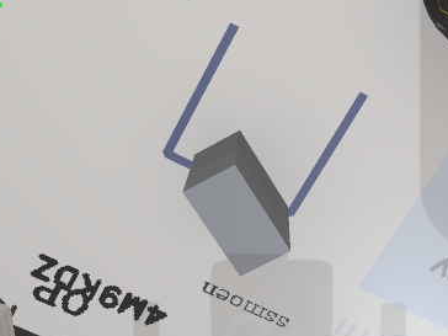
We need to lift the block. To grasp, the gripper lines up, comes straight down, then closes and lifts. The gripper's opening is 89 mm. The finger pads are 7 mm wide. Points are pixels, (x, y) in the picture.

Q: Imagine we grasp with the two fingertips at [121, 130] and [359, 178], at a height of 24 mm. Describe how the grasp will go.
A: It slips out as the fingers close.
